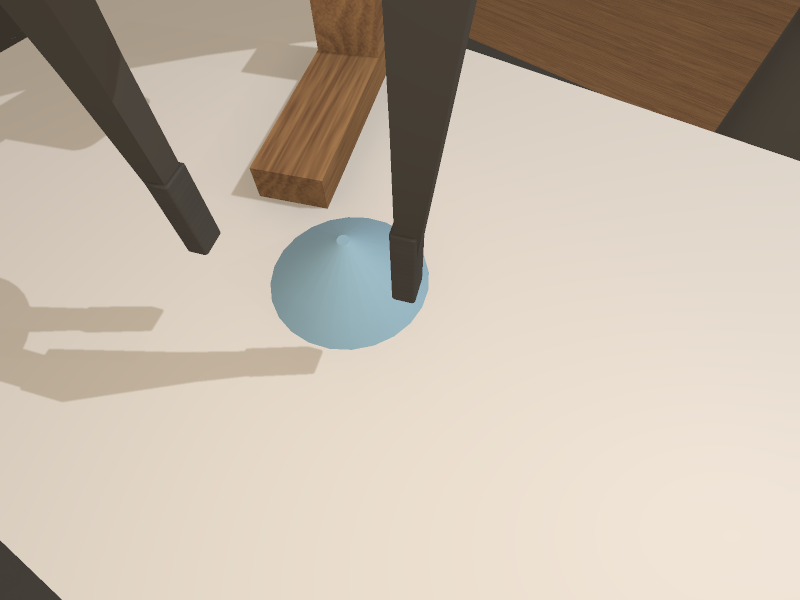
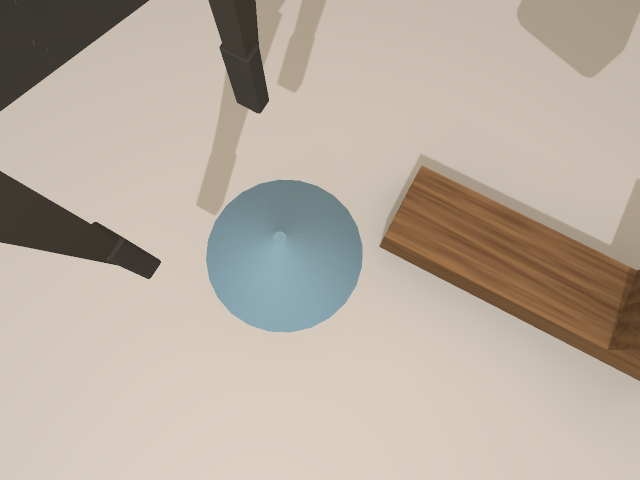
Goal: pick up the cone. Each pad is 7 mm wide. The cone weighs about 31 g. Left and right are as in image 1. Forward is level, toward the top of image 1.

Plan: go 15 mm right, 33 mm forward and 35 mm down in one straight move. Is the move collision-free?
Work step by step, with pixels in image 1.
Path of the gripper's tip: (302, 264) to (363, 247)
Height above the table: 50 mm to 15 mm
Nothing is in the way.
Answer: Yes.
